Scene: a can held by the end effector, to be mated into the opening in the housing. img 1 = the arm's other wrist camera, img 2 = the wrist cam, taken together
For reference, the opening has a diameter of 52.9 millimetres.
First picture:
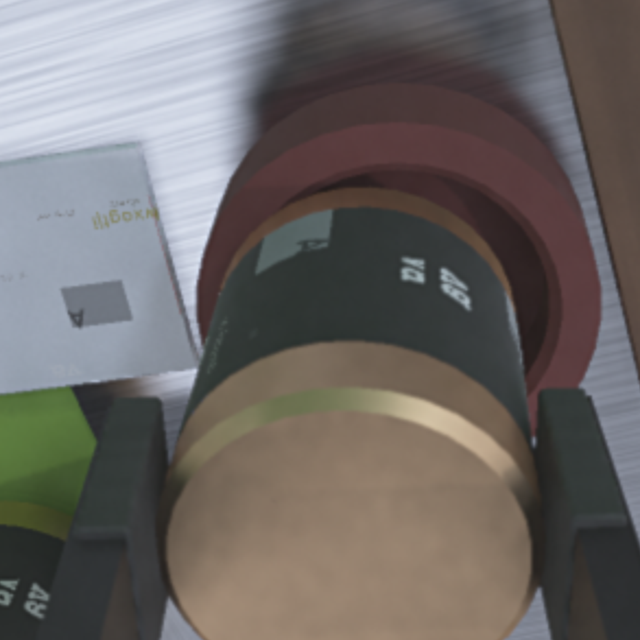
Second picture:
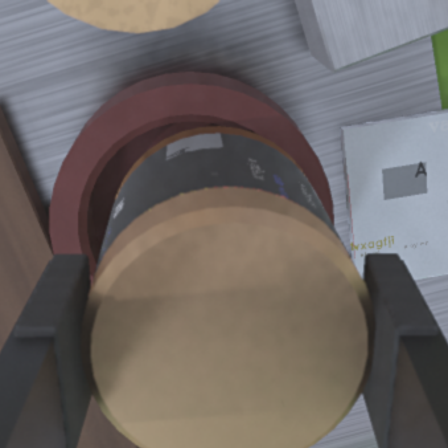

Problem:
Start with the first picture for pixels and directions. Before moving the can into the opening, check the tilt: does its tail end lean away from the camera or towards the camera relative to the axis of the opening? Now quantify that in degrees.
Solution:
0.0°
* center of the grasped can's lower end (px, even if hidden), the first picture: [366, 320]
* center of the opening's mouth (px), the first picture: [398, 317]
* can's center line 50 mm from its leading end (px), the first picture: [354, 490]
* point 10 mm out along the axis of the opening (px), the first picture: [397, 345]
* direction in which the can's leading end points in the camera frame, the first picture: [0.01, -0.52, 0.85]
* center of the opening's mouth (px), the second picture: [193, 231]
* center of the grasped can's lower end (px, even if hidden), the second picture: [216, 228]
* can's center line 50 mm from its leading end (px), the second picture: [226, 314]
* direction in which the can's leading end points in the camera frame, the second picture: [-0.07, -0.43, 0.90]
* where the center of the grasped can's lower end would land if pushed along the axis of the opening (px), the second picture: [216, 228]
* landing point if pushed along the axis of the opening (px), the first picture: [366, 320]
